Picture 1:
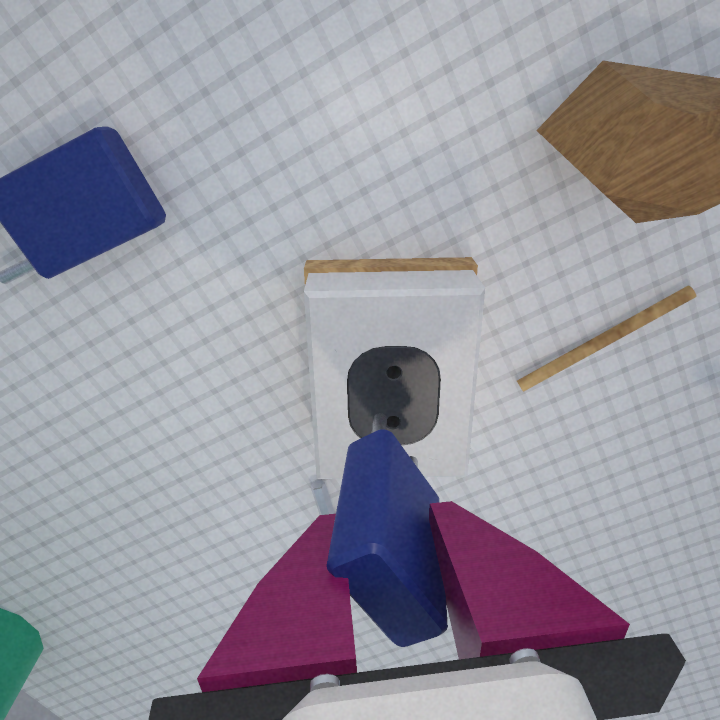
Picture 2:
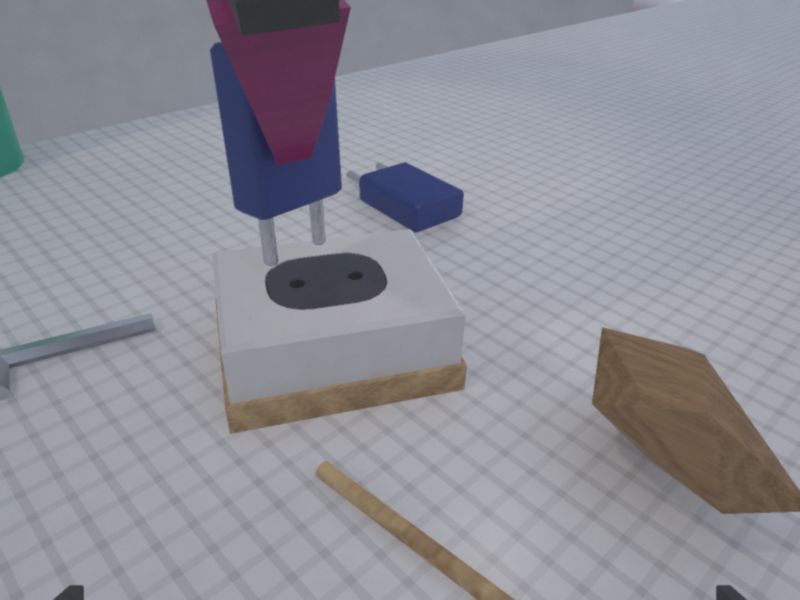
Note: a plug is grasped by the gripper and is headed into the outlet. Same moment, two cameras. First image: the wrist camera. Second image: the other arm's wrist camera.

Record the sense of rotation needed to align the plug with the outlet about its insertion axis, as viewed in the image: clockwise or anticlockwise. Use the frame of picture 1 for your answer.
clockwise
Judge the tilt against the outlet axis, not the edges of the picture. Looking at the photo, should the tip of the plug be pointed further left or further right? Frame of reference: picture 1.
It should be pointed further left.
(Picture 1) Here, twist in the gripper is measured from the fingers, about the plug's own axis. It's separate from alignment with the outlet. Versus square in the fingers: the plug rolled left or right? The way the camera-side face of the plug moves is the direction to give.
Left
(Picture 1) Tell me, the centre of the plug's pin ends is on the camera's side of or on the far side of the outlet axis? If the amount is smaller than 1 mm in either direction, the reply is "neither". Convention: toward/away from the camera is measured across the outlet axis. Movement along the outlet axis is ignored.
Far side
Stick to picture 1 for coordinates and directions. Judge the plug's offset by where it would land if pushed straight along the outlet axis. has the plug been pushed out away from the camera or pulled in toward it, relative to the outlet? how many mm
pushed out away from the camera, 8.8 mm
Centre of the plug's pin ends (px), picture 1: [396, 439]
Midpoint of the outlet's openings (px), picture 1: [393, 398]
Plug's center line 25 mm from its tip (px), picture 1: [393, 492]
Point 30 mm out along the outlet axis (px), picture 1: [400, 452]
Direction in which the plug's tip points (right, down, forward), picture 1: [0.09, -0.46, 0.88]
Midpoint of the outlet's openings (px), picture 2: [326, 279]
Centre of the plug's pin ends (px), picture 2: [296, 252]
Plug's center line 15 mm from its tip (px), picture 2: [291, 206]
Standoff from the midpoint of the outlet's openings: 11.1 mm
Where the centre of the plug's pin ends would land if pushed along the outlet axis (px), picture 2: [298, 283]
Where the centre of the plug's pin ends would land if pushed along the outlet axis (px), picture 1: [393, 420]
